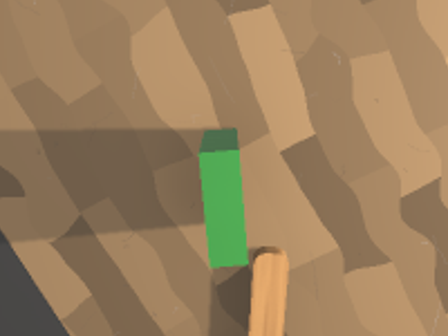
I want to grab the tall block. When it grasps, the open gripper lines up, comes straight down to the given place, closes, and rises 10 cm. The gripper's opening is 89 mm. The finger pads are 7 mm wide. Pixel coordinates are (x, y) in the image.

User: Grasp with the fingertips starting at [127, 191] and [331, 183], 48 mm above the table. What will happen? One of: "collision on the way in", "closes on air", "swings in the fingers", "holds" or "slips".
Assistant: holds
